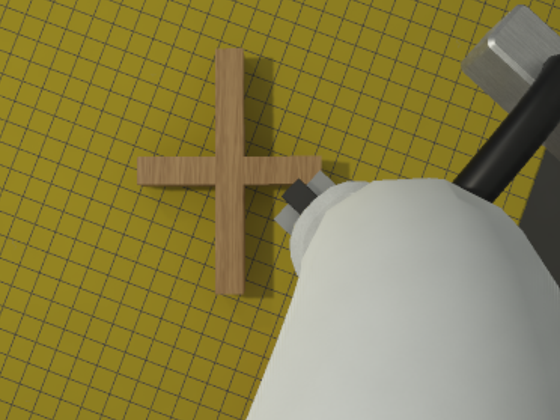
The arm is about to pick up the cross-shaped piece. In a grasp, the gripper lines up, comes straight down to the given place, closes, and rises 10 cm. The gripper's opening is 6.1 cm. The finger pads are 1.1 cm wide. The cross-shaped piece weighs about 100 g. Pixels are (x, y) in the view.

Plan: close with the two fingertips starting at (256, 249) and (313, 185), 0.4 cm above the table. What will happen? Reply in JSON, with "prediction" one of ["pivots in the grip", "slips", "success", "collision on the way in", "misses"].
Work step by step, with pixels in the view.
Way in: a finger hits the cross-shaped piece at (310, 177).
Answer: {"prediction": "collision on the way in"}
